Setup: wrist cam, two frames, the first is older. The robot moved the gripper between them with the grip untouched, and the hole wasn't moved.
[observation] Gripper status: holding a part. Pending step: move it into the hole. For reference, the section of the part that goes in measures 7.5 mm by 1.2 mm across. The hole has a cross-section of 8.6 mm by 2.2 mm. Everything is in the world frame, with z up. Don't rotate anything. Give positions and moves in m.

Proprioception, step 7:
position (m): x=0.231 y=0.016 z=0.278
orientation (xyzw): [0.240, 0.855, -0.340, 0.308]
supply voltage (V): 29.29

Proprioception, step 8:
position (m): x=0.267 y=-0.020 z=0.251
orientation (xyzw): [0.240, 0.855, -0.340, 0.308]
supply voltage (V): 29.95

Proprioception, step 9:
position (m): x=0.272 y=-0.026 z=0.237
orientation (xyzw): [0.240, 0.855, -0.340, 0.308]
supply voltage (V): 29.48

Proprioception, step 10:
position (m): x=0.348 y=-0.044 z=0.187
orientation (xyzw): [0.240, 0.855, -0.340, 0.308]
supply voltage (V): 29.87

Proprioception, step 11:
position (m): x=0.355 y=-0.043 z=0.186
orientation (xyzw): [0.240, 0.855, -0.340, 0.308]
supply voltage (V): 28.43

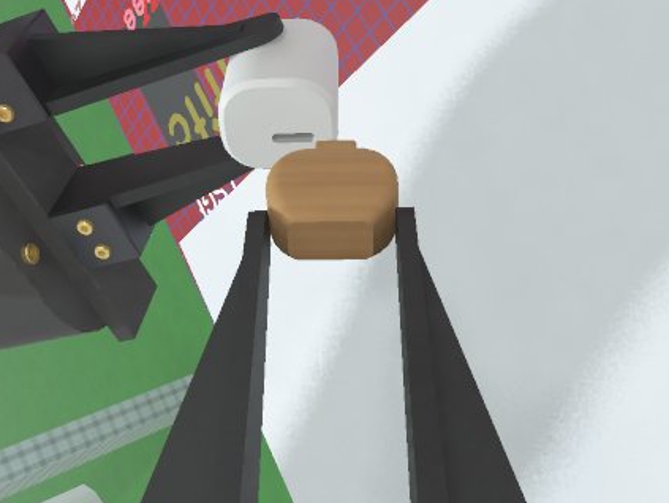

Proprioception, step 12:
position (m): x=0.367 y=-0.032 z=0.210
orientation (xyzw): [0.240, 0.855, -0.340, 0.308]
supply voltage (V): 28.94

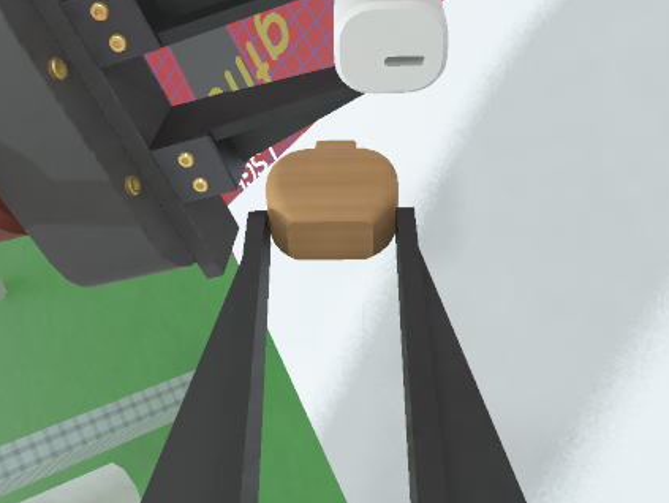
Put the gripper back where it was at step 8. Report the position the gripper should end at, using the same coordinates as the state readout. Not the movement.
x=0.267 y=-0.020 z=0.251
